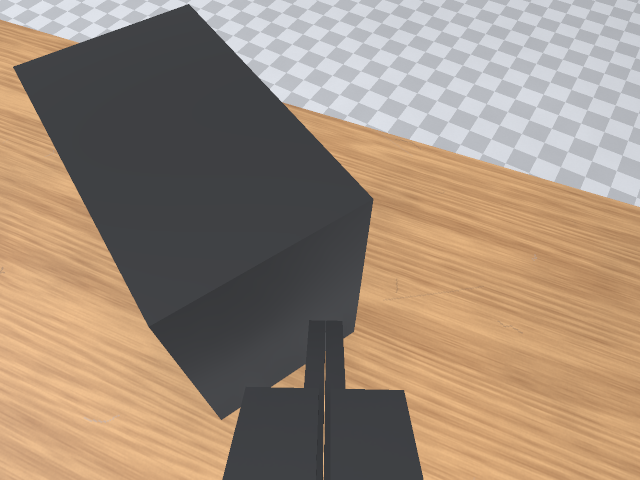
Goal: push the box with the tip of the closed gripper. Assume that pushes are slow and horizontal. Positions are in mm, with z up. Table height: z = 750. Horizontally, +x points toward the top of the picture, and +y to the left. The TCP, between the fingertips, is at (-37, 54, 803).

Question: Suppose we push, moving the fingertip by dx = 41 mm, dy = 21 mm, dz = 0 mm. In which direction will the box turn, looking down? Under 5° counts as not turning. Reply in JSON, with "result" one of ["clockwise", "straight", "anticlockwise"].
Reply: {"result": "anticlockwise"}

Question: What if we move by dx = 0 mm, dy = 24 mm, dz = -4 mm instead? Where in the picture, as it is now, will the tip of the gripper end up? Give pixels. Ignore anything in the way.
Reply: (234, 363)

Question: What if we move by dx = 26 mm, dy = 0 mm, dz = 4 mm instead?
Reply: (324, 264)
